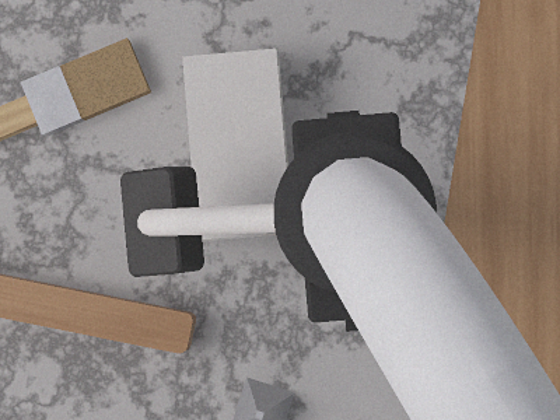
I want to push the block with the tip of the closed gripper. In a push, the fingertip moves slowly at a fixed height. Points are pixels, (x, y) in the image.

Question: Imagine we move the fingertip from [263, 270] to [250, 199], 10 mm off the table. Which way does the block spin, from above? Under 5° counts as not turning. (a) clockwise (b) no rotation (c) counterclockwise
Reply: b

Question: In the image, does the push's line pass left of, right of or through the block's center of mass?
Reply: Through it

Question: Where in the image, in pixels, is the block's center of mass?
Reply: [239, 146]
